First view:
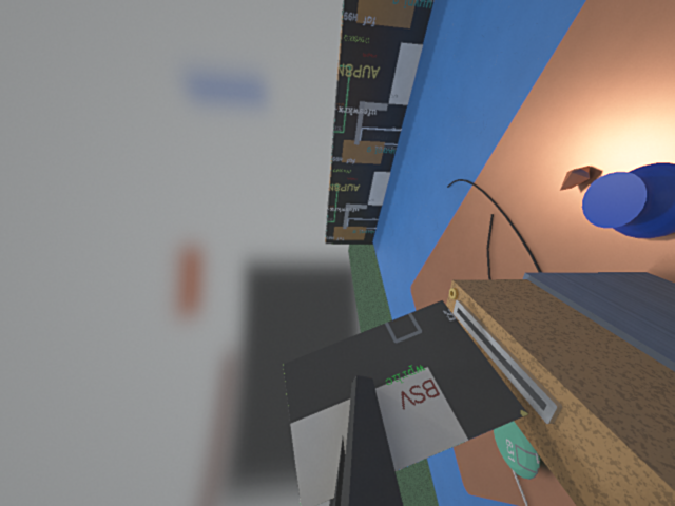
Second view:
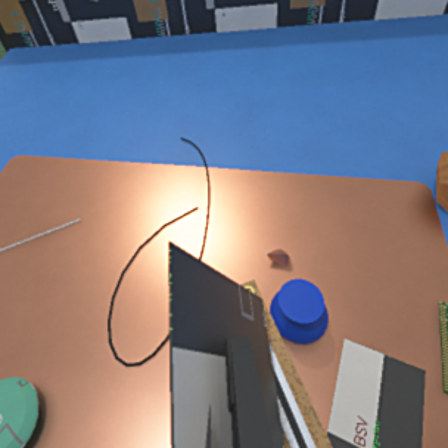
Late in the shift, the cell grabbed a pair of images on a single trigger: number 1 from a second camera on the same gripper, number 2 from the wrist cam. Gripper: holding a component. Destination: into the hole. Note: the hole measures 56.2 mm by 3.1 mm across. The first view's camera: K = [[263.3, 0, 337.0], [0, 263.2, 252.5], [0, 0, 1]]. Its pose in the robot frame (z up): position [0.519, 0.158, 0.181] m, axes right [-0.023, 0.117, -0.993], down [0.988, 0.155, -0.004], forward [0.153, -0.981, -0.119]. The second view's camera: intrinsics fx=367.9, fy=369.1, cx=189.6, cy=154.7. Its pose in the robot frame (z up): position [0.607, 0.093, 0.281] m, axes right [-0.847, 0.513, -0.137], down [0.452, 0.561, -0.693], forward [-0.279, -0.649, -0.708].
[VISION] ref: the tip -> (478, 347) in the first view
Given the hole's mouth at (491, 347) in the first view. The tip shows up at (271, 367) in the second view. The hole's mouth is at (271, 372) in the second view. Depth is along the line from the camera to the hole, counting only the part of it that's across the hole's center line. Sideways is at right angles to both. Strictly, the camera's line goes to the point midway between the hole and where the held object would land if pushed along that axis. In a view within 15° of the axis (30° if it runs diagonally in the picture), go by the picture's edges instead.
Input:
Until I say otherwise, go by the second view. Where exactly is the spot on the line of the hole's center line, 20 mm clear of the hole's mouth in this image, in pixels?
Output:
(272, 357)
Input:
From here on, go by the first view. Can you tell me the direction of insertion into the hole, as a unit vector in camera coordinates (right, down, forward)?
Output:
[0.99, 0.00, 0.12]
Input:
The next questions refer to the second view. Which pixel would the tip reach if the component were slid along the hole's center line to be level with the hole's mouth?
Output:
(271, 371)
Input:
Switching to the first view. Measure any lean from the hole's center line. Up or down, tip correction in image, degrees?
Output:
Down 18°
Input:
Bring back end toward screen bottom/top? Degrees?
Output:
Toward screen top, 18°
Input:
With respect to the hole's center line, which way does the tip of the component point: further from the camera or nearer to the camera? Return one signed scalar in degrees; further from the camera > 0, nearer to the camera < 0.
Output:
-12
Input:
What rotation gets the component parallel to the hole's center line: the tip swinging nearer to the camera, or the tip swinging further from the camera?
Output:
further
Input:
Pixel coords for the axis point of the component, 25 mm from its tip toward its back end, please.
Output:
(424, 369)
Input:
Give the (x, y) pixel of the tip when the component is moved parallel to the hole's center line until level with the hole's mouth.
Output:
(490, 346)
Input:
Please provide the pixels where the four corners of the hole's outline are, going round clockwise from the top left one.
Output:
(457, 307), (547, 404), (543, 411), (456, 312)
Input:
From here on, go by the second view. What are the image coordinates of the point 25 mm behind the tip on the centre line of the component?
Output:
(252, 363)
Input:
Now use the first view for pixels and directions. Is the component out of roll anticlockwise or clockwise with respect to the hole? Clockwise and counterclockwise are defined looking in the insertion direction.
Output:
clockwise
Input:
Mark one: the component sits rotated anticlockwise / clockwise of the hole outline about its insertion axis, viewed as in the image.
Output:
clockwise
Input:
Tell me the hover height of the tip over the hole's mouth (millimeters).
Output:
6.0 mm
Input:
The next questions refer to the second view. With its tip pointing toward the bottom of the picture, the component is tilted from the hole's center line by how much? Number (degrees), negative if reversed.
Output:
-10
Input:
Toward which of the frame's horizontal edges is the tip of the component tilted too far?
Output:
Toward the top edge
